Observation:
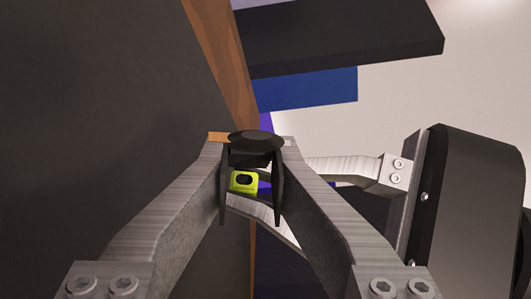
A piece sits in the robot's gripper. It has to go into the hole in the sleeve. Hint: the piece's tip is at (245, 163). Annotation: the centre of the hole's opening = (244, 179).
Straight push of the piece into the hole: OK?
Not yet. Swing the piece's tail end 3.6 degrees left, pivoting on its tip. Roll it 3.7 degrees clockwise, as seen from its tail end. Move the piece 1.5 mm toward the bottom of the picture. Then slide it straight in.
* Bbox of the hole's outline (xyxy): [235, 173, 252, 185]
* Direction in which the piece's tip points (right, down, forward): [-0.13, 0.25, 0.96]
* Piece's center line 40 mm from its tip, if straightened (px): (248, 138)
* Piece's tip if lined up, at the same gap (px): (245, 167)
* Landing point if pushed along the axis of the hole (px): (244, 176)
